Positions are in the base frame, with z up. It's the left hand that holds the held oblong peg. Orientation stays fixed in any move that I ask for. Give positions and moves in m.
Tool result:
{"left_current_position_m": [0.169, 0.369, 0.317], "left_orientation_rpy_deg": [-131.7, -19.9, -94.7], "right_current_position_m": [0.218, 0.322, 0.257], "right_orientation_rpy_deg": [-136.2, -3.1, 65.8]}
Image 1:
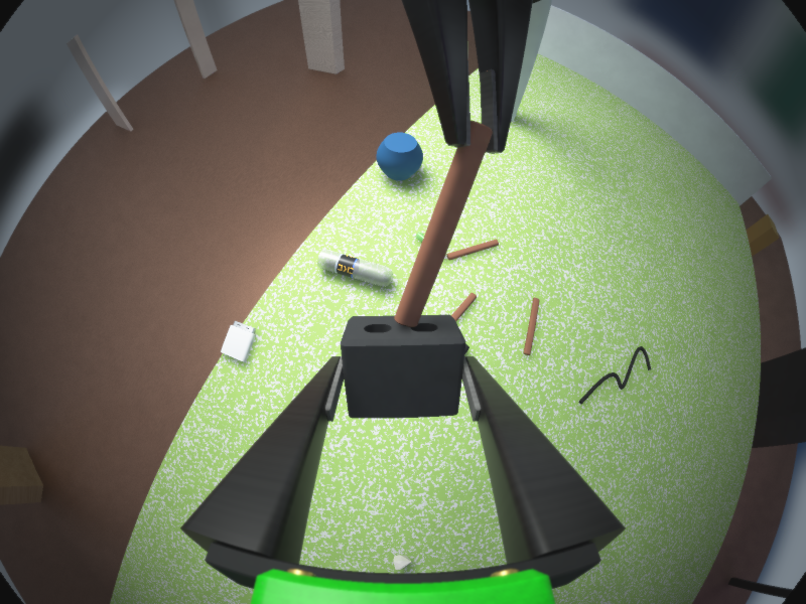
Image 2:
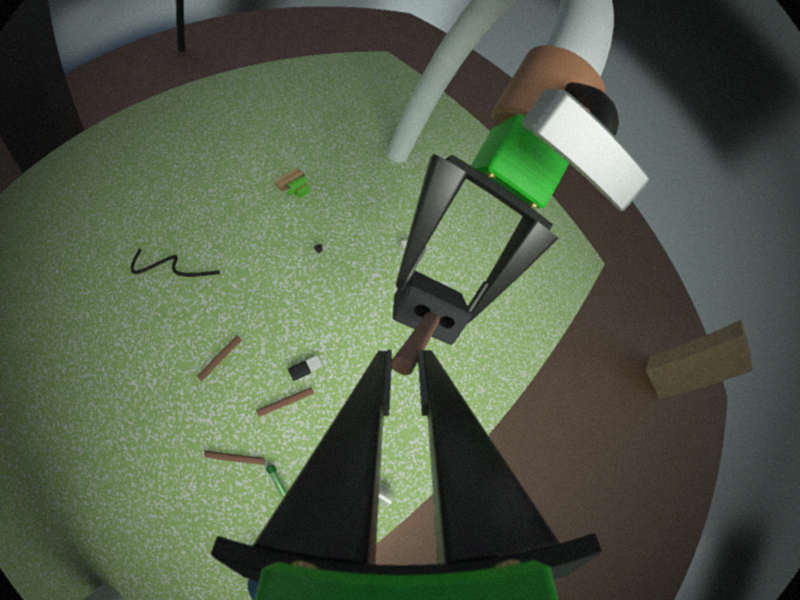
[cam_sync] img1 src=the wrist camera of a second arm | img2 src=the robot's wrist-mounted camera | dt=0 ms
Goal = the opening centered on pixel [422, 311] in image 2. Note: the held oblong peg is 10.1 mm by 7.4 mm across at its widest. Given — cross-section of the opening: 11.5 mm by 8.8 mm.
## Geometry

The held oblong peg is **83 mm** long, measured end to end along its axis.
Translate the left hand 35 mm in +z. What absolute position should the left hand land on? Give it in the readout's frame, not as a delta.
[0.169, 0.369, 0.352]
